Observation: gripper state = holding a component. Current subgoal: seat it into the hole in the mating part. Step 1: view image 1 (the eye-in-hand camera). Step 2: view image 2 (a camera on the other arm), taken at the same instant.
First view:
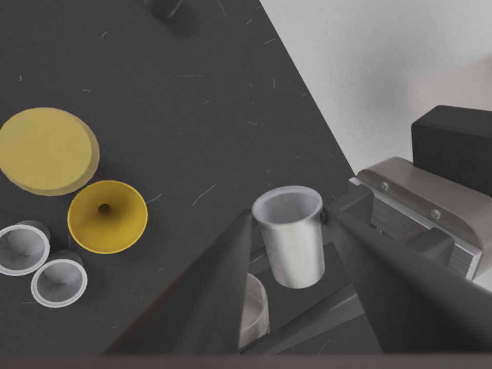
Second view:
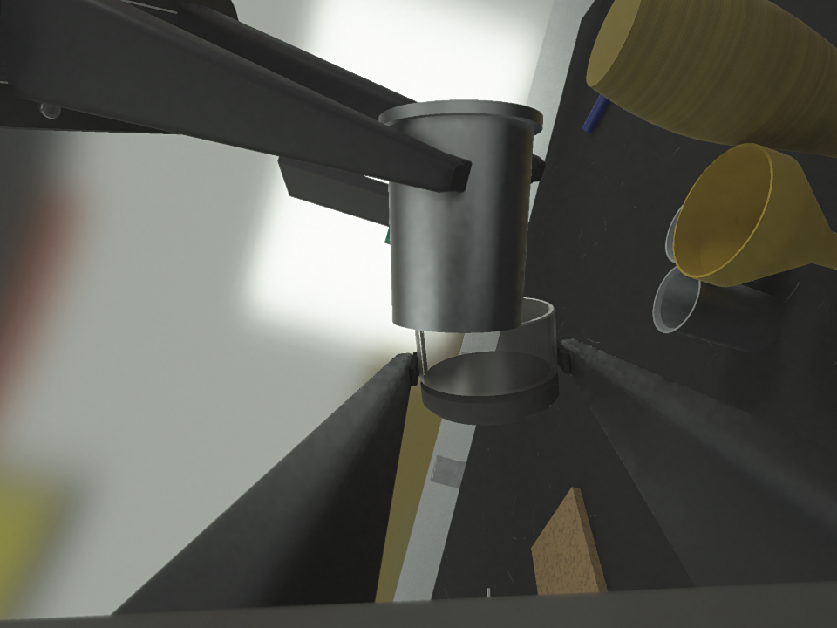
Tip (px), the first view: [298, 268]
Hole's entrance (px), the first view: [228, 298]
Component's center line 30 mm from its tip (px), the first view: [288, 217]
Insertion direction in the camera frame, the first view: [0.09, 0.85, 0.53]
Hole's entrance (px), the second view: [483, 311]
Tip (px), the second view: [456, 321]
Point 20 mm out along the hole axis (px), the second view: [477, 232]
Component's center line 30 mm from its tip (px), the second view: [459, 159]
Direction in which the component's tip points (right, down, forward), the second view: [-0.01, 0.99, 0.14]
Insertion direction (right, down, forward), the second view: [0.10, 0.97, 0.22]
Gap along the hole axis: 6.5 mm
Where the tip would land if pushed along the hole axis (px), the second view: [459, 354]
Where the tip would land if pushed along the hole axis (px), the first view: [298, 277]

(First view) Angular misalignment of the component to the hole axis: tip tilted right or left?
Right

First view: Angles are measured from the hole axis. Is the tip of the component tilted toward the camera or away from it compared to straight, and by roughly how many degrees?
Toward the camera, 3°

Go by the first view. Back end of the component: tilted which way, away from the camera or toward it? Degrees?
Away from the camera, 3°

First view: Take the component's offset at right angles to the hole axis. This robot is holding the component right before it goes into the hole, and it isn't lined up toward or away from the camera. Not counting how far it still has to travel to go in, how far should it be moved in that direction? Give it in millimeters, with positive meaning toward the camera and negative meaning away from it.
+9.1 mm

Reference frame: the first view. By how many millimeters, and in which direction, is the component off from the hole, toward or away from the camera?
9.1 mm away from the camera
